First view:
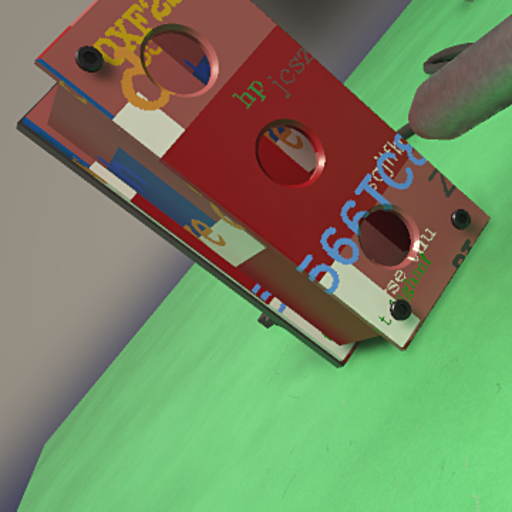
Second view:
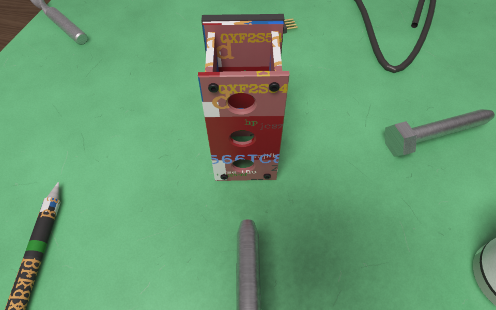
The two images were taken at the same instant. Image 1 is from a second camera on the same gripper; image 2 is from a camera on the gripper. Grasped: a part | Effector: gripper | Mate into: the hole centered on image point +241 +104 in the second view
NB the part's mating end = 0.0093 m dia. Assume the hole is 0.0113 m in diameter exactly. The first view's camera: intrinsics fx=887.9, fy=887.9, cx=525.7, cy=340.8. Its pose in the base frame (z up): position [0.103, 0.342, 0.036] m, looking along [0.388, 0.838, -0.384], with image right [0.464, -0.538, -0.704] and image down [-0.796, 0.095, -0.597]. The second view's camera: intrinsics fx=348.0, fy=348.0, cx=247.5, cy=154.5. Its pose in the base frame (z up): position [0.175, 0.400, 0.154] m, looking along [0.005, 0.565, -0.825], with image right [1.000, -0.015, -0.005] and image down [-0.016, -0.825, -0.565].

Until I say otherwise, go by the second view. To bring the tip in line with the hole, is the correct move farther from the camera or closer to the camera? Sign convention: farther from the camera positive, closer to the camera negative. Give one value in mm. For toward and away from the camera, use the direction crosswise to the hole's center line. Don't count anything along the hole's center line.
-33.2
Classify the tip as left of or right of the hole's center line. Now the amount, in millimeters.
2.0 mm right
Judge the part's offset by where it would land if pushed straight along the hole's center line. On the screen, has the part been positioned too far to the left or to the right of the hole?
It has been positioned too far to the right.
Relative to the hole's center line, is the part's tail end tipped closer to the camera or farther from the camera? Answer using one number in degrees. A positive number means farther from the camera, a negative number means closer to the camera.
0
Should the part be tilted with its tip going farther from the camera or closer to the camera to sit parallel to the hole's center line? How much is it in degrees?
0°
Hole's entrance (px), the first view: [180, 60]
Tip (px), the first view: [425, 120]
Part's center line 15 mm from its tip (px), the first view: [473, 87]
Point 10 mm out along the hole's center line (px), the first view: [193, 38]
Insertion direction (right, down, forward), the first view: [-0.54, 0.10, 0.84]
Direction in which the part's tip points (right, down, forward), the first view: [-0.54, 0.10, 0.84]
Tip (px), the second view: [247, 222]
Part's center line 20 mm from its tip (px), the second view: [248, 269]
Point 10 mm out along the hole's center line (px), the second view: [241, 122]
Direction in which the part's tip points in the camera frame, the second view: [-0.02, -0.82, 0.57]
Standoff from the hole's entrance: 37.5 mm
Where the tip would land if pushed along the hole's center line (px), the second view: [246, 150]
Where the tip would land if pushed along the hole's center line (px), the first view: [336, 181]
